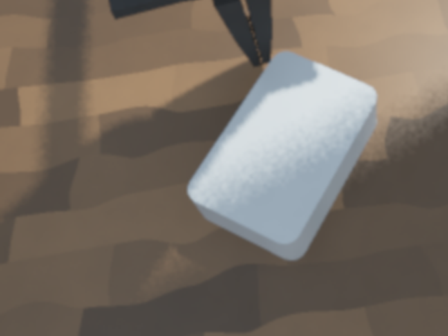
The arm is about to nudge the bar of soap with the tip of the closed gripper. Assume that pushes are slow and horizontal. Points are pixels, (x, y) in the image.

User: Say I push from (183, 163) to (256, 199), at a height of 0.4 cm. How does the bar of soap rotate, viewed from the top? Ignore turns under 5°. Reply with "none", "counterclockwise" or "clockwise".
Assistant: counterclockwise
